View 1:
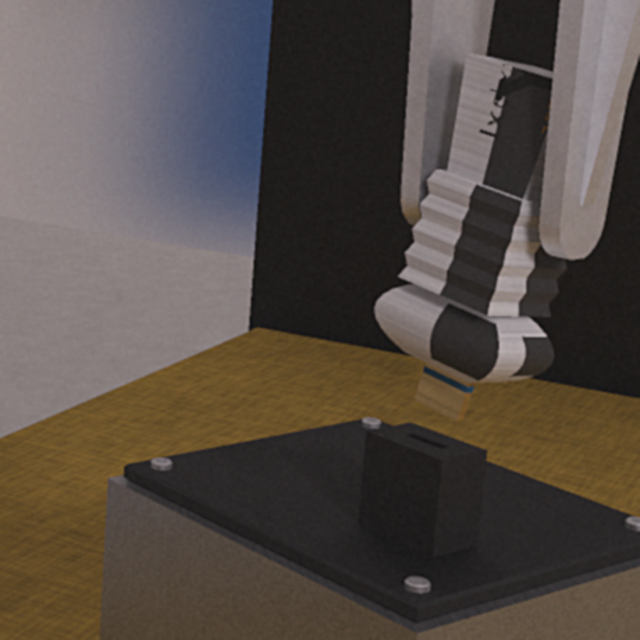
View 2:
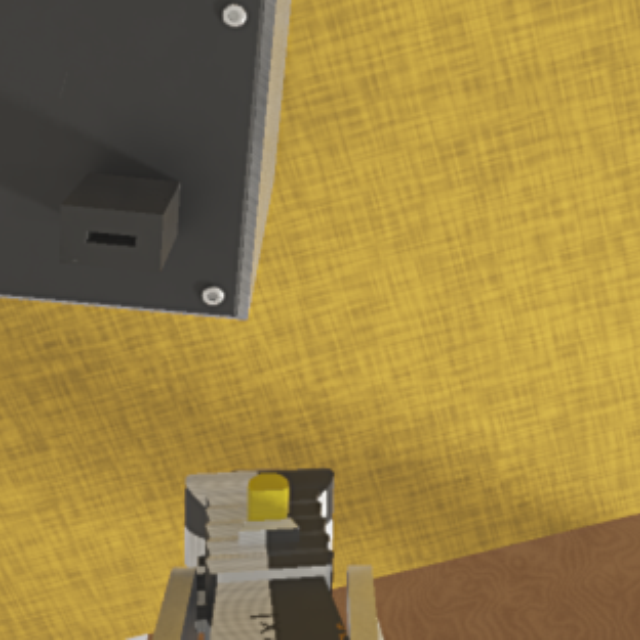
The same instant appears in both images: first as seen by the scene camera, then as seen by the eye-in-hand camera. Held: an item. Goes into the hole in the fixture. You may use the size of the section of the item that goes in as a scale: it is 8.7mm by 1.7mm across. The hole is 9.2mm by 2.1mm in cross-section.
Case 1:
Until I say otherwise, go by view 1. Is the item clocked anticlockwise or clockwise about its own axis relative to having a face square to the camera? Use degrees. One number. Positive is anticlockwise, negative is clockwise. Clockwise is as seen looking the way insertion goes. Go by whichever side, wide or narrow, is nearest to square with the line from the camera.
-34
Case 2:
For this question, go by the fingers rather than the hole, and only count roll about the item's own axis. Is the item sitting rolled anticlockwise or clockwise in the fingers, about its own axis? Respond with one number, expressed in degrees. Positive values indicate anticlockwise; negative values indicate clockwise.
-2
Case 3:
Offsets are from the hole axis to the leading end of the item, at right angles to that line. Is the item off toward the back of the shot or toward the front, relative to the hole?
Toward the front
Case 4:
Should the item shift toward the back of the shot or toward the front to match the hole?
Toward the back
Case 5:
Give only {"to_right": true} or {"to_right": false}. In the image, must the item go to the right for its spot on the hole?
{"to_right": false}
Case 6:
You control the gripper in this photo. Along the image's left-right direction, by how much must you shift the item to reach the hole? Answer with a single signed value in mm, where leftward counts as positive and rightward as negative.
+1.5 mm
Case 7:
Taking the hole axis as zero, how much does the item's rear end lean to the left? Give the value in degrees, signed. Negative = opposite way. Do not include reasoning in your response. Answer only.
-11
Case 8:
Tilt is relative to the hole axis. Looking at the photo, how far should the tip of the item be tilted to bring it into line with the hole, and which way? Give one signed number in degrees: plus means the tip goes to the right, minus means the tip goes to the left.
11°
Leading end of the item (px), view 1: (438, 410)
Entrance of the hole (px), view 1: (426, 440)
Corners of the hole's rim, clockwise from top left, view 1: (403, 434), (411, 432), (448, 446), (440, 448)
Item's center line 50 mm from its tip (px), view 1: (535, 100)
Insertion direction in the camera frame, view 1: [-0.04, 0.97, 0.24]
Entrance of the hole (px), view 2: (111, 239)
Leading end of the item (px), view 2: (255, 472)
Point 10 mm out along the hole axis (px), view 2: (96, 261)
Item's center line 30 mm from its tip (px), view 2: (266, 587)
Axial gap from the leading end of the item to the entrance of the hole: 19.5 mm
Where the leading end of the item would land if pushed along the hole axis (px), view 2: (263, 408)
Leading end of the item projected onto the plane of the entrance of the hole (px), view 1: (426, 527)
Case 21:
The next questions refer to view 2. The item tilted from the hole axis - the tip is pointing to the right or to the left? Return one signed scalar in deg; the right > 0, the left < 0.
-5
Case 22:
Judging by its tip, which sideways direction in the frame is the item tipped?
Left
